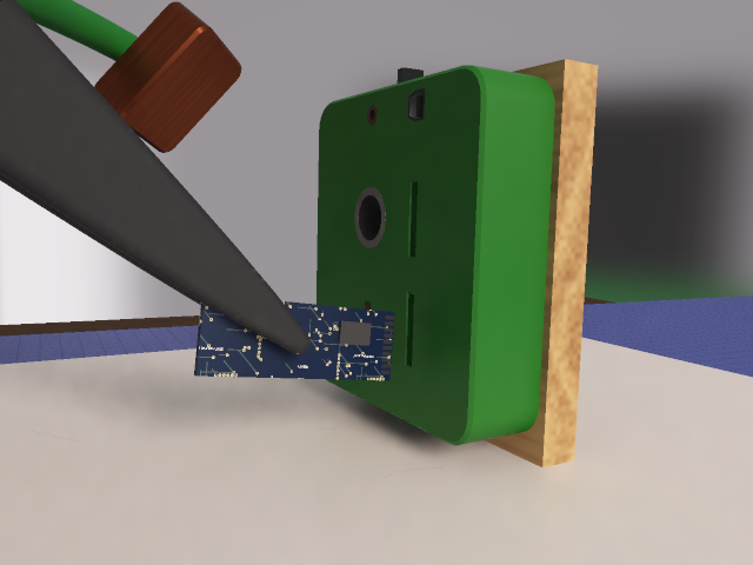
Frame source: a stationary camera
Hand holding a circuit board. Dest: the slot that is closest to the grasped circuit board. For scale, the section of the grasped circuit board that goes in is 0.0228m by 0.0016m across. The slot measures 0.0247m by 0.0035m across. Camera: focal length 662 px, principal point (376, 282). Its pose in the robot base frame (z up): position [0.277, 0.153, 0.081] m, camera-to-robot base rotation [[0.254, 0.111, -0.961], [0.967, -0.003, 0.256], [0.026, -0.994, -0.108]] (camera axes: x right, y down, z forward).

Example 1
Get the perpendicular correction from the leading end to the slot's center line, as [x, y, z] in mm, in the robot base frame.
[-0.8, -0.2, 4.8]
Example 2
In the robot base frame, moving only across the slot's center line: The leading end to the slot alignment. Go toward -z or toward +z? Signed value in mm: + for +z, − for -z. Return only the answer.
5
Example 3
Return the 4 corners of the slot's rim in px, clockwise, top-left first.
(407, 293), (413, 294), (411, 366), (405, 364)
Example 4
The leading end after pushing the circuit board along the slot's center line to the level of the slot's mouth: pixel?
(410, 344)
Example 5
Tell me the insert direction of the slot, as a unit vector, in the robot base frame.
[-0.28, 0.96, 0.00]
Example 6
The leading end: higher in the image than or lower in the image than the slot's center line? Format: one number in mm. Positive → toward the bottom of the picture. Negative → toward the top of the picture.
5
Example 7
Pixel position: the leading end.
(391, 346)
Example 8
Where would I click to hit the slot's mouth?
(409, 329)
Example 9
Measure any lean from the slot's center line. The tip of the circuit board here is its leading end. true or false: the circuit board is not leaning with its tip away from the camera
false
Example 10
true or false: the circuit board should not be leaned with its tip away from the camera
true
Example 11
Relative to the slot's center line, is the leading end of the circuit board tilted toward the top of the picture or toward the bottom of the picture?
down
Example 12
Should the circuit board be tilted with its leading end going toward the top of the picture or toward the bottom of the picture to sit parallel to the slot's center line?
up
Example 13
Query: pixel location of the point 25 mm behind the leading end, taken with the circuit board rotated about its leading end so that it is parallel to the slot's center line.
(323, 352)
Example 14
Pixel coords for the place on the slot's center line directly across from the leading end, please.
(390, 331)
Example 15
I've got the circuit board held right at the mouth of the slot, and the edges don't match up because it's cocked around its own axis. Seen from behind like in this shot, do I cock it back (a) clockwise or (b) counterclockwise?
a
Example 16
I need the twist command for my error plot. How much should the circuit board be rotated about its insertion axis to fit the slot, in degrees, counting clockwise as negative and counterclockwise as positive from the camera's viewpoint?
-7°
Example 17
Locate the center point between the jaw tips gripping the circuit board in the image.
(300, 347)
